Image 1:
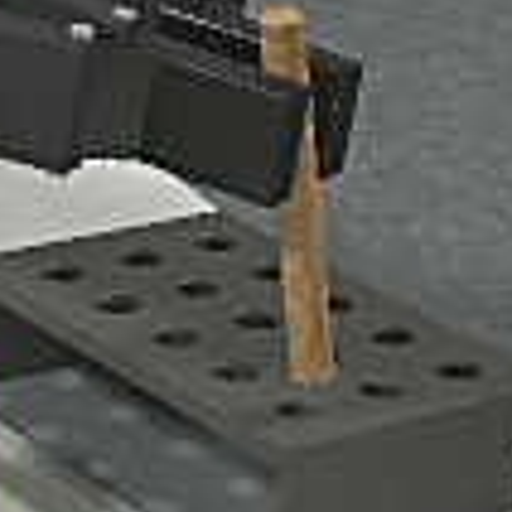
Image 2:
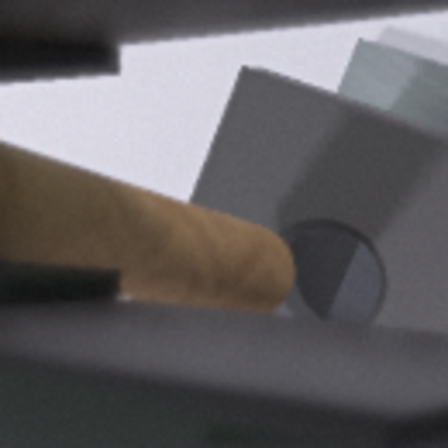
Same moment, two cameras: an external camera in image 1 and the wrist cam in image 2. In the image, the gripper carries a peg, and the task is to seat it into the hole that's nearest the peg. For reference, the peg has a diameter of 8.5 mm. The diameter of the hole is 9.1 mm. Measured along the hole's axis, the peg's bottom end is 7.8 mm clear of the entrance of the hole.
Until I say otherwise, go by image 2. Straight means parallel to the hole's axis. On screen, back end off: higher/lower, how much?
Higher, 8°
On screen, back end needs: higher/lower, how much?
Lower, 8°
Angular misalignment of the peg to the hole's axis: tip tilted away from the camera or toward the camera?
Away
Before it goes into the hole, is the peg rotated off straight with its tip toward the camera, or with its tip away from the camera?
It's rotated with its tip away from the camera.
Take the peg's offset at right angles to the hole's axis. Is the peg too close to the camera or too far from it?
Too far
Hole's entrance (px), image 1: (299, 407)
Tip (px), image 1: (313, 375)
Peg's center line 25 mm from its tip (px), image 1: (303, 262)
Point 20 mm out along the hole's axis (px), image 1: (307, 314)
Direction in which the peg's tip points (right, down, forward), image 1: [0.09, 0.93, 0.36]
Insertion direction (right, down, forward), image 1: [-0.07, 0.96, 0.27]
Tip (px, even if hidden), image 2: (245, 272)
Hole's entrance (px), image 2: (321, 279)
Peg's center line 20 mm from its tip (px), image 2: (138, 244)
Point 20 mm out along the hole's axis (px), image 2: (203, 291)
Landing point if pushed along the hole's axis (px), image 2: (289, 268)
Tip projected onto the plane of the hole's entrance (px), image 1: (310, 412)
